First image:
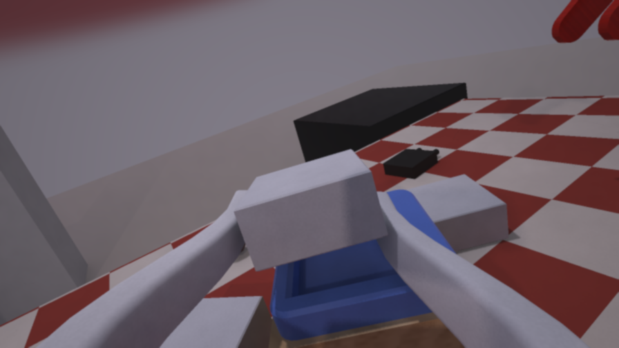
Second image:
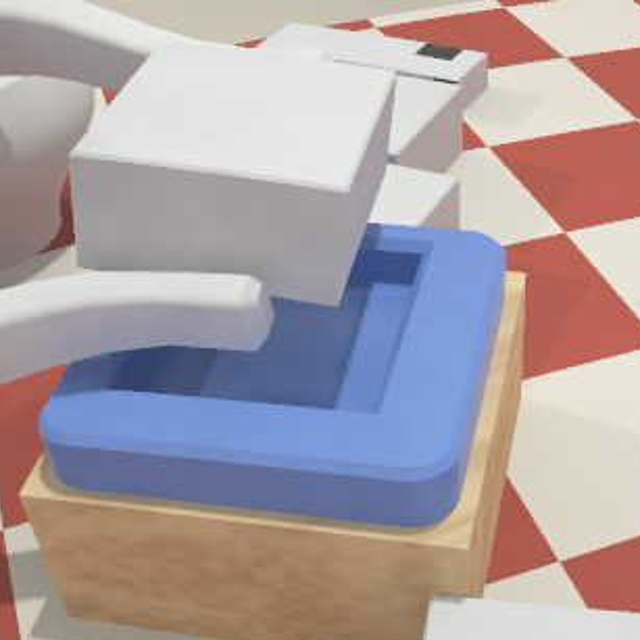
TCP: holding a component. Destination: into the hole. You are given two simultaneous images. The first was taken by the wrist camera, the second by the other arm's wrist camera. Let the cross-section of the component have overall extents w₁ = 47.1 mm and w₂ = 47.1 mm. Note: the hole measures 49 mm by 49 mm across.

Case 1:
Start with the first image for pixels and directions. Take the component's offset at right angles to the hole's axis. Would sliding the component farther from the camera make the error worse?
No

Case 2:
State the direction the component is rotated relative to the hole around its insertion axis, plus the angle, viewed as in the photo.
counterclockwise, 2°

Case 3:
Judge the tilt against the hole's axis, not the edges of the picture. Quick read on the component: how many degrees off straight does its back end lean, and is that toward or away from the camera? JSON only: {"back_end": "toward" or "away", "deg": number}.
{"back_end": "away", "deg": 8}

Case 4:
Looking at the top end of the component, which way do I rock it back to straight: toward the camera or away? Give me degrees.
Toward the camera, 8°

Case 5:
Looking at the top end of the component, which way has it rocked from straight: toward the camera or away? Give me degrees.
Away from the camera, 8°

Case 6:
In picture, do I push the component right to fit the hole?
Yes
